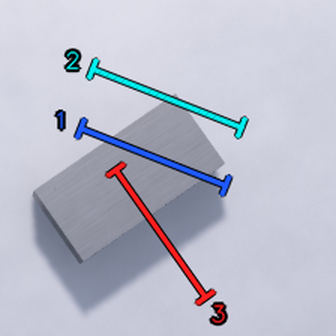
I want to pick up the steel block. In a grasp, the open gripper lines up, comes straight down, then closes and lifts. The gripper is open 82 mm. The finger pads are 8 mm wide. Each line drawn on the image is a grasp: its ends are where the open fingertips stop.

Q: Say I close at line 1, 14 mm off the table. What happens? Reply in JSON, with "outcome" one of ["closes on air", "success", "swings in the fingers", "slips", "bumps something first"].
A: {"outcome": "swings in the fingers"}
